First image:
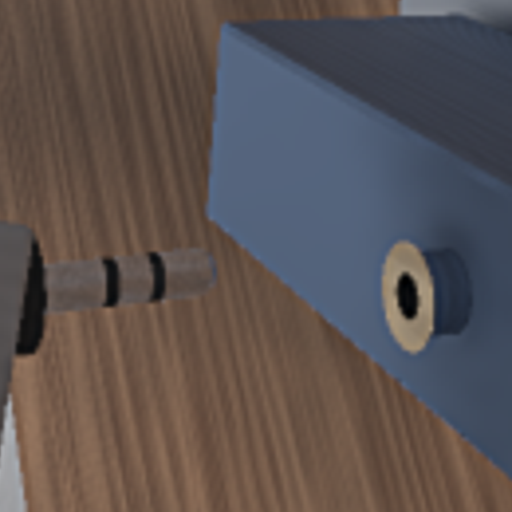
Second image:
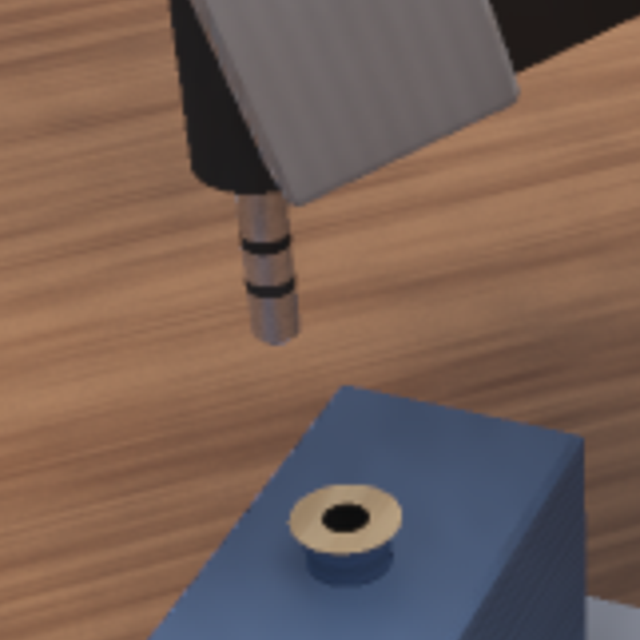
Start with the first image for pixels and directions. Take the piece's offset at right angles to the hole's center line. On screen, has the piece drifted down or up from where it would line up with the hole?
Up
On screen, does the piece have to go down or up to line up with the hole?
Down
